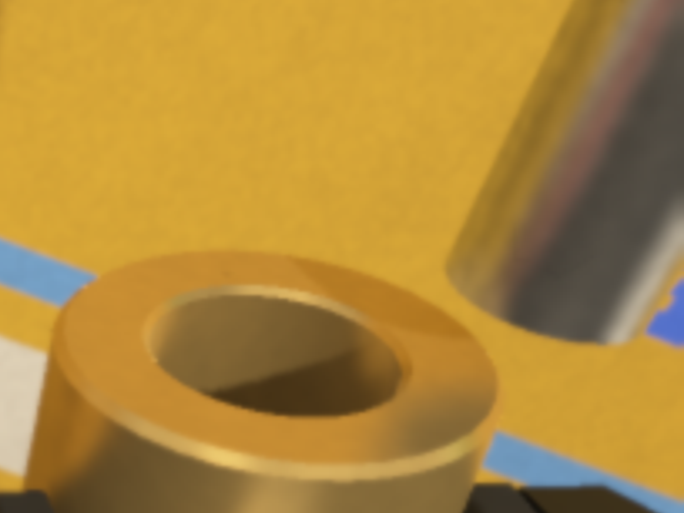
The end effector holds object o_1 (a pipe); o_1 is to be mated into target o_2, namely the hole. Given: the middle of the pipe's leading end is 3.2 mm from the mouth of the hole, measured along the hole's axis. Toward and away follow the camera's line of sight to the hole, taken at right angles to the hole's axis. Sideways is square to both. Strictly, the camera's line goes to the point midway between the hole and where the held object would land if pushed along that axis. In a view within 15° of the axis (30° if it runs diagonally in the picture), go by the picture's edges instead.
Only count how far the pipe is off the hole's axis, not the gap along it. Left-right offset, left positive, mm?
-8 mm
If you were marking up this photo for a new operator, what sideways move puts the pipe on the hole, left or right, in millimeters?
Left, 8 mm
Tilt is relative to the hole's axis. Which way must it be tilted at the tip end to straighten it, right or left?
right
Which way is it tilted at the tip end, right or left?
left
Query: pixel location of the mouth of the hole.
(275, 347)
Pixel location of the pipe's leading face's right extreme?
(648, 322)
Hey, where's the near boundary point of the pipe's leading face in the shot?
(535, 333)
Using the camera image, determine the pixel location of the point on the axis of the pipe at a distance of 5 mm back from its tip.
(614, 163)
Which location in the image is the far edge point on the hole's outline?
(299, 294)
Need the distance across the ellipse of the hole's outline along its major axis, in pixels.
256
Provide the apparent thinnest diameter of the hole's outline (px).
119
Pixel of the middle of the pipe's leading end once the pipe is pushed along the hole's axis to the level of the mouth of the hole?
(514, 366)
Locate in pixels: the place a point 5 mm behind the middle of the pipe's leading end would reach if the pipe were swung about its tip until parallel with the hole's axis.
(599, 160)
